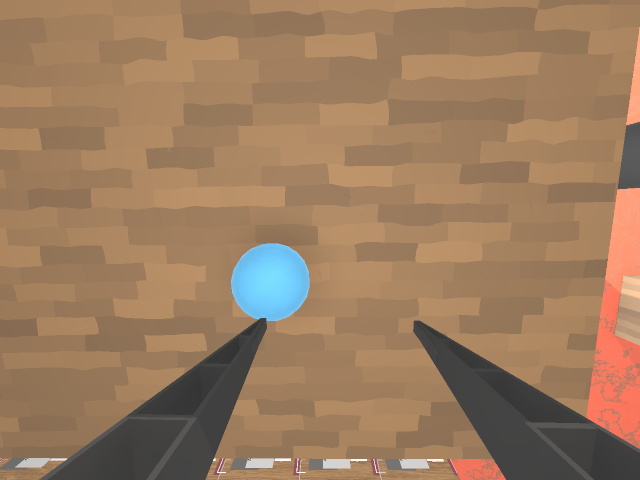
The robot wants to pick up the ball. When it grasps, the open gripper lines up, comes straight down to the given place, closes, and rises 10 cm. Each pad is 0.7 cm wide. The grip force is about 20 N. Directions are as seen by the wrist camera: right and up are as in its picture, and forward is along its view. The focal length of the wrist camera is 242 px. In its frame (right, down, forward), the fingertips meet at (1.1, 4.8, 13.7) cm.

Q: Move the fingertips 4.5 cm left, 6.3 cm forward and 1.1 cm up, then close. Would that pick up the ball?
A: Yes.
